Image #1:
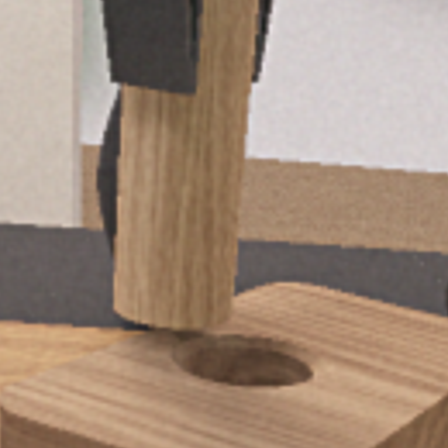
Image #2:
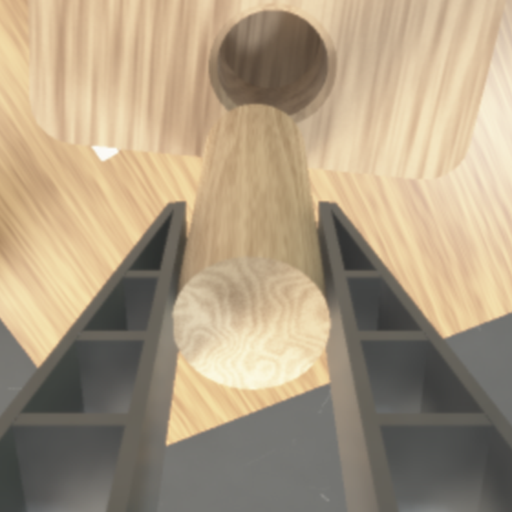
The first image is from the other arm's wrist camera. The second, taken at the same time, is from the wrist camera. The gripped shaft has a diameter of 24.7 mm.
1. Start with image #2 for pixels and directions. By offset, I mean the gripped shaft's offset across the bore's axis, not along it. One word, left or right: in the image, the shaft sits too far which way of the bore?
left

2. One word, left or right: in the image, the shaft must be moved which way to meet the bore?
right

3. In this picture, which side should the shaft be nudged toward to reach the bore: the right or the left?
It should be nudged toward the right.

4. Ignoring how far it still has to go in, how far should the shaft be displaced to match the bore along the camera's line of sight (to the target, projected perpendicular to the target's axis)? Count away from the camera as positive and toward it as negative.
-19.5 mm

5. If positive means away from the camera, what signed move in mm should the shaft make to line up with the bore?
-19.5 mm

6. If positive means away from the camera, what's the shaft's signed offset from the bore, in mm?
+19.5 mm
